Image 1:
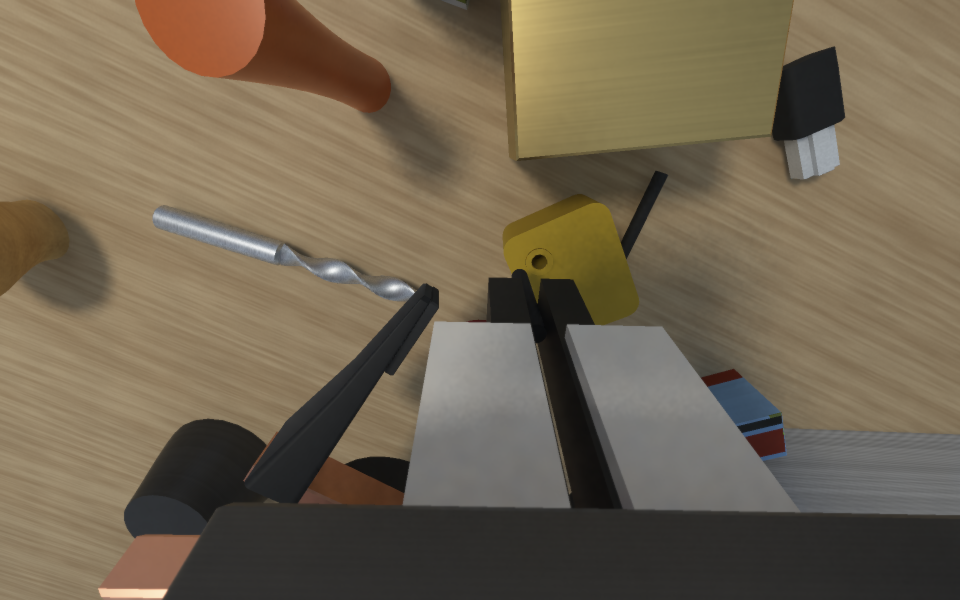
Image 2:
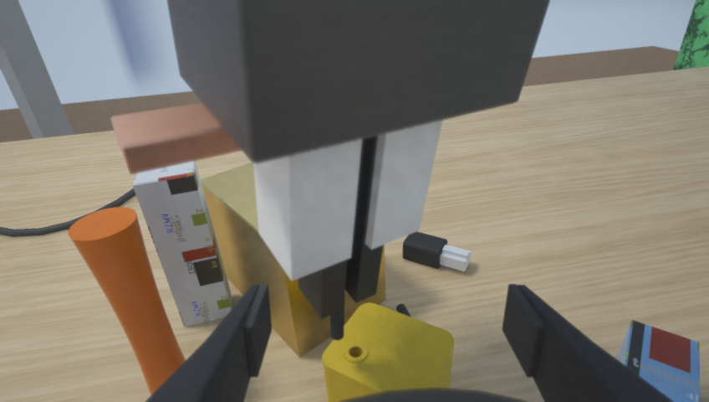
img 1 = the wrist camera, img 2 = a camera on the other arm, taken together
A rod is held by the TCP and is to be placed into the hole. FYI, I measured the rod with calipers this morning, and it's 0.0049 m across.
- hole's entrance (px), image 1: (539, 262)
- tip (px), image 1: (519, 276)
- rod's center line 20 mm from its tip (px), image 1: (527, 303)
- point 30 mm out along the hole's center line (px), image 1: (550, 291)
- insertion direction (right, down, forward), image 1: [0.05, -0.37, 0.93]
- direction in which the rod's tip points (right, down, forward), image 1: [0.00, -0.43, 0.90]
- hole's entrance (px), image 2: (355, 351)
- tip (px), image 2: (337, 334)
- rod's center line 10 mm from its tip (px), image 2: (337, 315)
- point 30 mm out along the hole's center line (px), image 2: (351, 293)
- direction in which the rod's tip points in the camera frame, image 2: [-0.03, 0.85, 0.52]
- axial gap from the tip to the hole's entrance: 14.7 mm
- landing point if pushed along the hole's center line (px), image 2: (340, 362)
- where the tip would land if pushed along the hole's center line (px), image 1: (517, 263)
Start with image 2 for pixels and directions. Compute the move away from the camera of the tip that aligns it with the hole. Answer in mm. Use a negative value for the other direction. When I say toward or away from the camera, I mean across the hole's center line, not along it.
4.2
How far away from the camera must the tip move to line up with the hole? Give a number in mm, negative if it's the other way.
4.2
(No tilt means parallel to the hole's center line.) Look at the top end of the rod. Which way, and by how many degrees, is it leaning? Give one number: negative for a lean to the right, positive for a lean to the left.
-4°
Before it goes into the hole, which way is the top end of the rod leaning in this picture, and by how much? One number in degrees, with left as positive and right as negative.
-4°
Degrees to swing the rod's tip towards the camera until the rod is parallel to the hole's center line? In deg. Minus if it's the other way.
2
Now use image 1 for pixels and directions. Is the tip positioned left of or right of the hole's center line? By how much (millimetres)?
7.4 mm left
